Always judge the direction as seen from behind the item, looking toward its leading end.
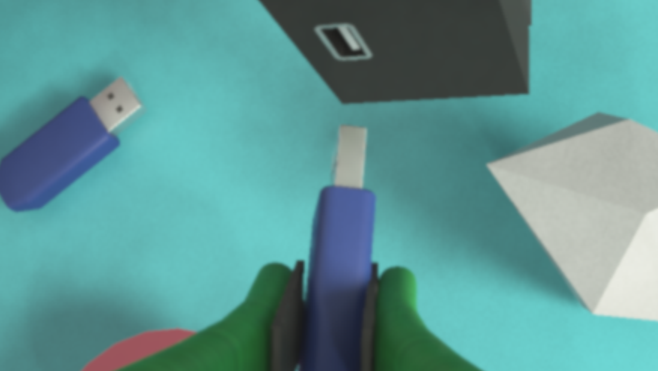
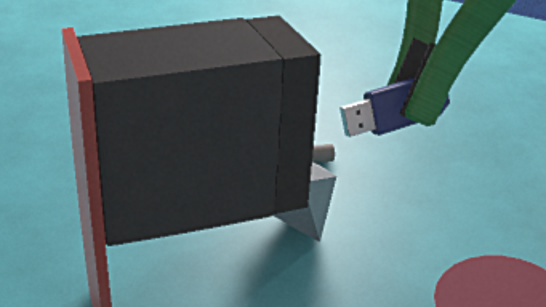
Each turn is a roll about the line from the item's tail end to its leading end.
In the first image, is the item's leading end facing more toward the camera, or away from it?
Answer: Away

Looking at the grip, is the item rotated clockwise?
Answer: Yes
